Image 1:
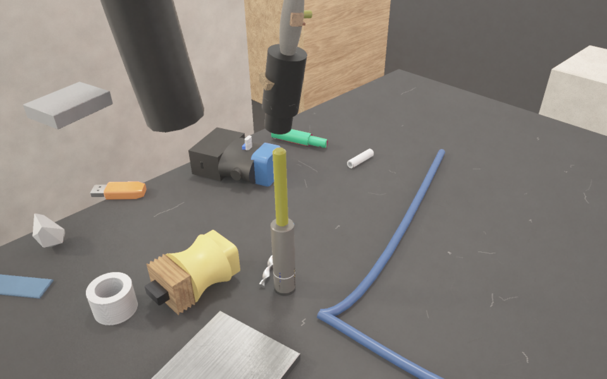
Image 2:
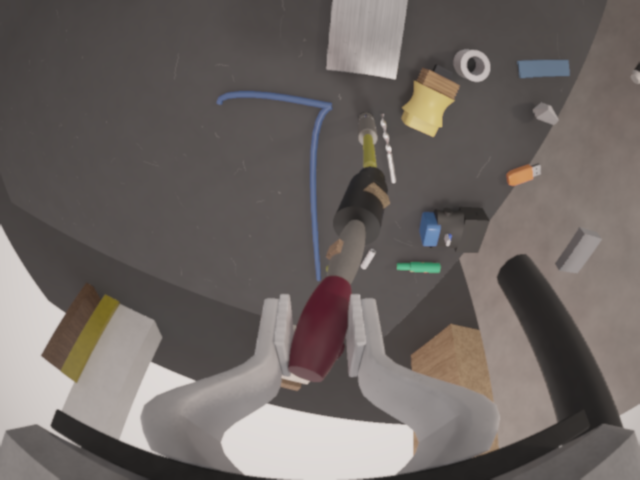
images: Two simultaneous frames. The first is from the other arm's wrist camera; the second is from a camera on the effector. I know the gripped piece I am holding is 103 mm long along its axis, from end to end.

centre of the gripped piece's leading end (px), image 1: (277, 127)
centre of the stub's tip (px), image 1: (279, 149)
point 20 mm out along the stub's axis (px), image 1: (277, 116)
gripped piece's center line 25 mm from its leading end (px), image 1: (283, 84)
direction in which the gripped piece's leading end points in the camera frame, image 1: [-0.15, 0.76, 0.63]
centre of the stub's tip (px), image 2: (370, 167)
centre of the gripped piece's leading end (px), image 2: (371, 178)
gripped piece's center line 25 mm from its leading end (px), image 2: (363, 204)
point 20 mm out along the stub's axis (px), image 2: (371, 184)
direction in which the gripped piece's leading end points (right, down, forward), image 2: [0.29, -0.63, 0.72]
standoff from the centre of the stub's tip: 13.7 mm
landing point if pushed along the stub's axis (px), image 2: (370, 167)
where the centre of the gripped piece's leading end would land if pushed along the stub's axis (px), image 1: (278, 149)

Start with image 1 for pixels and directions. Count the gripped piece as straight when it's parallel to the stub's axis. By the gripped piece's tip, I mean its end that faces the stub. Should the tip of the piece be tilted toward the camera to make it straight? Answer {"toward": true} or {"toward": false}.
{"toward": true}

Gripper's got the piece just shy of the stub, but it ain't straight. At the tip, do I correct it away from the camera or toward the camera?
Toward

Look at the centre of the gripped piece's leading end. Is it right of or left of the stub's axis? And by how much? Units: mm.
0.2 mm left

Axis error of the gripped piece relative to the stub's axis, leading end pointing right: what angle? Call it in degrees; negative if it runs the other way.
-8

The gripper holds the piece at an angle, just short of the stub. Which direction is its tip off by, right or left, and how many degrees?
Left, 8 degrees

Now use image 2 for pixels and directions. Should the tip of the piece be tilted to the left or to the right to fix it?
The tip should be tilted to the left.

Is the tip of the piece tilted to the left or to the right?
The tip is tilted to the right.

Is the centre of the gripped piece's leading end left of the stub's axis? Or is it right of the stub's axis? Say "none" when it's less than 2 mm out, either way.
none

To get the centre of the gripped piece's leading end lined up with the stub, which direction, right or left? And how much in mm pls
0.2 mm left
